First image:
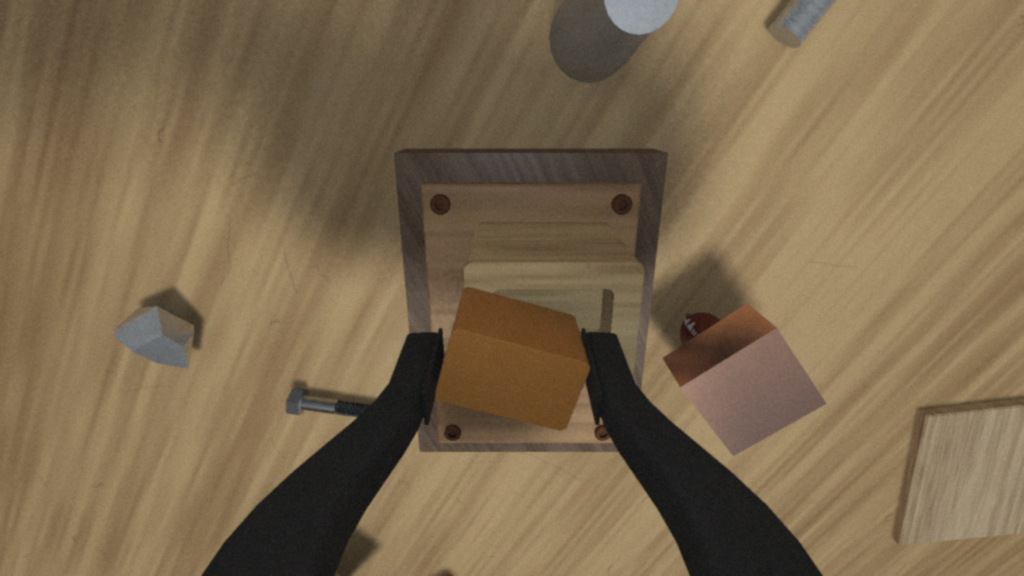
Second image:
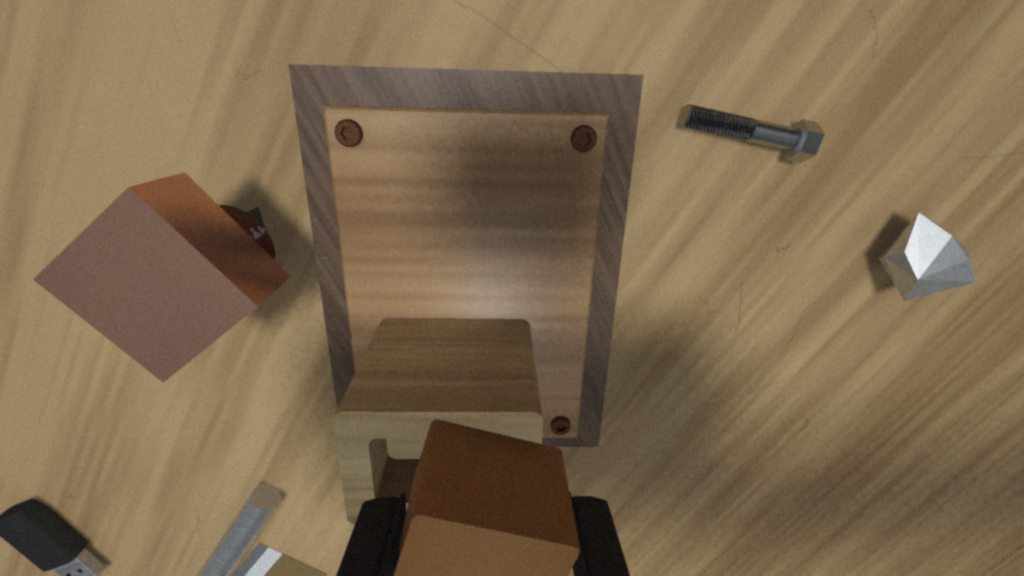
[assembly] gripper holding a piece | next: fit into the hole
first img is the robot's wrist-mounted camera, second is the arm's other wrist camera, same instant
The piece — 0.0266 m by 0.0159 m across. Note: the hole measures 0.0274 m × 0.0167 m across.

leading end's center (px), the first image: (511, 331)
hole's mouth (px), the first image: (552, 322)
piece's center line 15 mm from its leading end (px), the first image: (511, 364)
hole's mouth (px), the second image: (440, 471)
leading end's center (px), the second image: (487, 464)
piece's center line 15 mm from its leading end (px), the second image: (486, 528)
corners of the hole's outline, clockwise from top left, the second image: (367, 438), (510, 438), (508, 502), (375, 503)
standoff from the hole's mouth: 0.1 mm
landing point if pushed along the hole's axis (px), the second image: (487, 463)
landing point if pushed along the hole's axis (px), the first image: (511, 330)
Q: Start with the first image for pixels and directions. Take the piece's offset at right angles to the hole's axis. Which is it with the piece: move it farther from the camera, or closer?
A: Move it closer to the camera, 1.1 mm.
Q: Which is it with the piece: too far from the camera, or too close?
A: Too far from the camera, 1.1 mm.
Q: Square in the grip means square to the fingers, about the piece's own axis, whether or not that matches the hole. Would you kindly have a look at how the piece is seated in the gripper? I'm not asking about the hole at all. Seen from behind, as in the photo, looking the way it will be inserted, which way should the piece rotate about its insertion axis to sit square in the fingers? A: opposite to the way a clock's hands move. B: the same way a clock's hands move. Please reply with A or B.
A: A
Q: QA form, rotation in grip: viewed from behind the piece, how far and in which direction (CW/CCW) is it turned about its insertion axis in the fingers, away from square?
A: 16° CW
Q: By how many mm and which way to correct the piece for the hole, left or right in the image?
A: 9.6 mm right
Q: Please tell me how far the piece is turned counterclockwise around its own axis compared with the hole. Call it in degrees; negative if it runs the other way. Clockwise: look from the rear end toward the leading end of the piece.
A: -16
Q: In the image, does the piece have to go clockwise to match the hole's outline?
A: No.
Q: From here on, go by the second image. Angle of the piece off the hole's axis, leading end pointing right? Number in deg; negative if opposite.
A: 0
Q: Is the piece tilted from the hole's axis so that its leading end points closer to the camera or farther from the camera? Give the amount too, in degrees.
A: 0°
